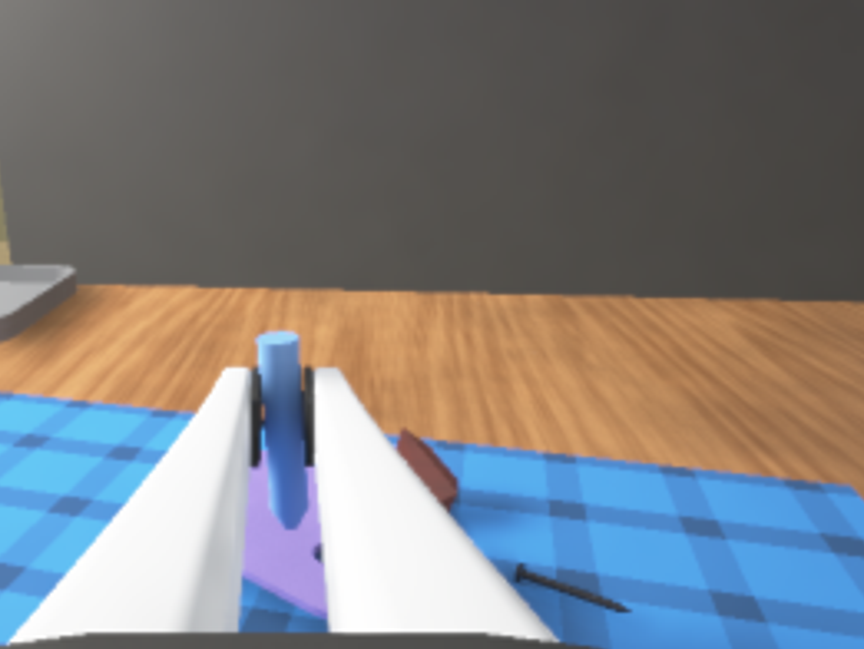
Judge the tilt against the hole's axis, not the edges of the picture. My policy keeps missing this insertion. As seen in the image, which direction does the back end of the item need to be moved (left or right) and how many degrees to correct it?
Right, 4 degrees
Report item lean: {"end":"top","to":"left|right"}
{"end":"top","to":"left"}
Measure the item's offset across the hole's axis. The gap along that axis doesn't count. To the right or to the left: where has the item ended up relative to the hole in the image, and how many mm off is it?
To the left, 9.6 mm
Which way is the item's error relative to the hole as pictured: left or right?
Left
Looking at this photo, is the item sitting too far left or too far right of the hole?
It's sitting too far left.
